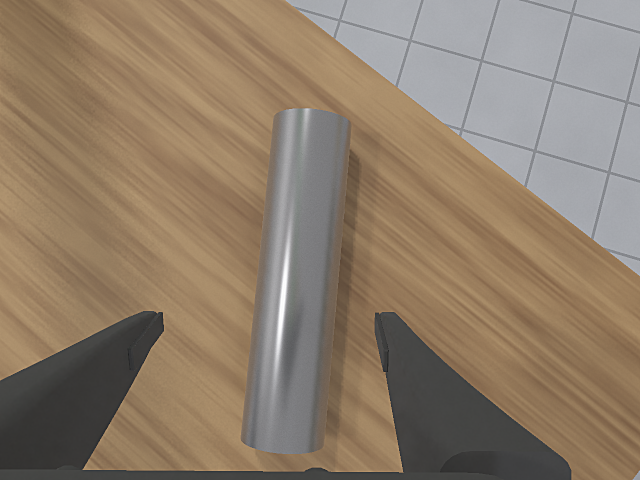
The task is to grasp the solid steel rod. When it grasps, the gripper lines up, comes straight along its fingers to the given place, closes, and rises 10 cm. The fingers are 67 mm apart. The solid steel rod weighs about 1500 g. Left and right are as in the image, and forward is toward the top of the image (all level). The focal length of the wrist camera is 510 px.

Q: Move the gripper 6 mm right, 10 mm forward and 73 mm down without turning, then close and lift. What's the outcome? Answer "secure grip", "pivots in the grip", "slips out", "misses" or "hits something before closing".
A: slips out
